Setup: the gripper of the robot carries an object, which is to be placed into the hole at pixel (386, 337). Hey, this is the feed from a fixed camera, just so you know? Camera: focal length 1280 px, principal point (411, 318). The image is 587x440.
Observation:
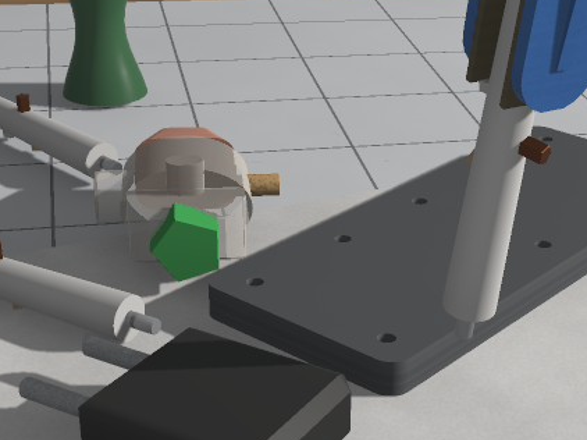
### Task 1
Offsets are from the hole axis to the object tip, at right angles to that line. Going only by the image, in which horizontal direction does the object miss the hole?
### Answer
Rightward
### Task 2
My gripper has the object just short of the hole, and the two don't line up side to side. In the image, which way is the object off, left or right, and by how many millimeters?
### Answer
Right, 15.9 mm
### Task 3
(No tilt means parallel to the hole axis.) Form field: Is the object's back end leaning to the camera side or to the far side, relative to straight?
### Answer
The back end leans 7° to the camera side.
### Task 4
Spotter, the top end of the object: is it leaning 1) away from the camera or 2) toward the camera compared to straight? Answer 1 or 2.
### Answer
2
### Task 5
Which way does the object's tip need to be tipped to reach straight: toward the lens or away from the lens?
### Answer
Toward the lens, by 7°.
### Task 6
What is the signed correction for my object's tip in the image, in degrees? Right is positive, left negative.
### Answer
6°
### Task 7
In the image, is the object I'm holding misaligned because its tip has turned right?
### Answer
No
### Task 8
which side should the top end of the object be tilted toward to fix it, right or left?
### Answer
left
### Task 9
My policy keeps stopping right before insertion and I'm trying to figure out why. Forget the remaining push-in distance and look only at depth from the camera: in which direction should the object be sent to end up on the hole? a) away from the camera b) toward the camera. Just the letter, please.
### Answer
a
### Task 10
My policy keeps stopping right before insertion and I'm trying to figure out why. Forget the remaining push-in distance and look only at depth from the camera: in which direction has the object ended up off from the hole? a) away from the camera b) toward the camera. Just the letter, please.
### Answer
b
